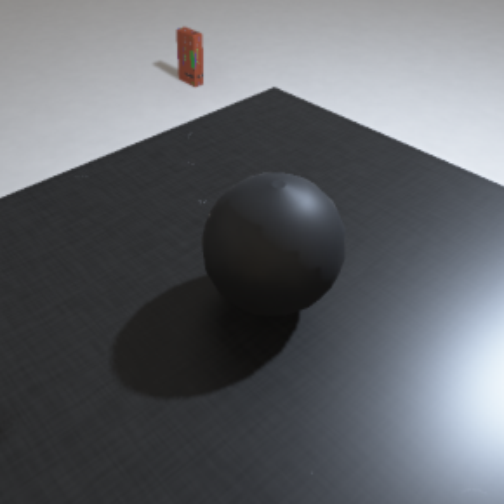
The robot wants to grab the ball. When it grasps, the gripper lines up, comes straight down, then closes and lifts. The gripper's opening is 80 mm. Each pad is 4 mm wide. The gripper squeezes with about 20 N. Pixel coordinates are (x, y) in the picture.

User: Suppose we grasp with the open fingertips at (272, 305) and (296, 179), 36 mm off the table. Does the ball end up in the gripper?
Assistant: Yes
